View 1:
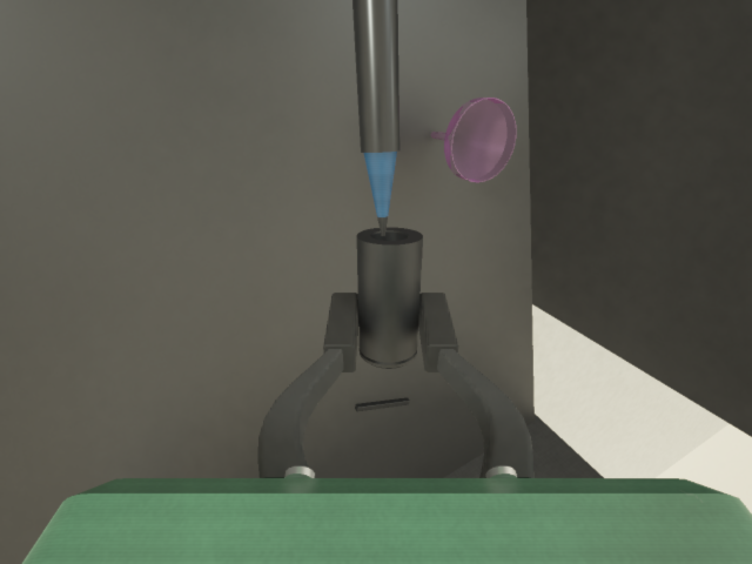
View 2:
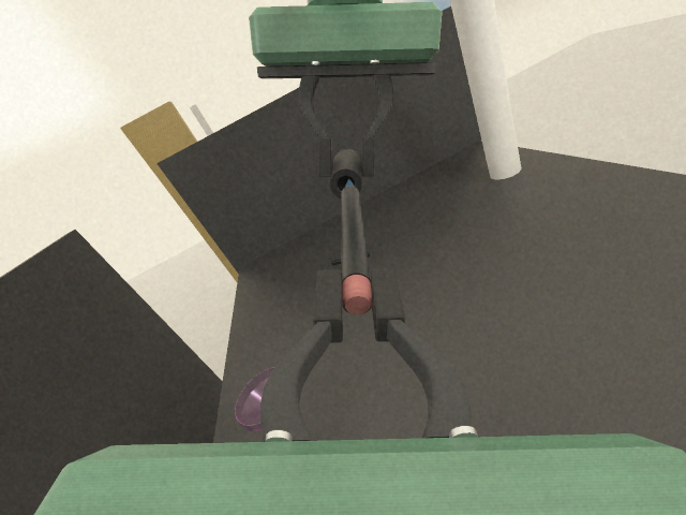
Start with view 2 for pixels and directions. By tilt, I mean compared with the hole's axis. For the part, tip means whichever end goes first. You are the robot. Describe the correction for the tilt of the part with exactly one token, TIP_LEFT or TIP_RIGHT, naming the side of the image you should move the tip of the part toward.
TIP_RIGHT

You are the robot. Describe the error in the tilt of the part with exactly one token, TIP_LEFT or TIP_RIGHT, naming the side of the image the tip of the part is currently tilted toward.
TIP_LEFT

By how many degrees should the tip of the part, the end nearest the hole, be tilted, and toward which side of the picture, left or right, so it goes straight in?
2° to the right

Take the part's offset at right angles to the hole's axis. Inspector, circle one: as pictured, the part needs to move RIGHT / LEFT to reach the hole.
Left

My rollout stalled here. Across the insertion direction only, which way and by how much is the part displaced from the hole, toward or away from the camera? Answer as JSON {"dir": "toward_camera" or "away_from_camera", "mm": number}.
{"dir": "toward_camera", "mm": 3.8}

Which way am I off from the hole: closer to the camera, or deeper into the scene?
Closer to the camera.
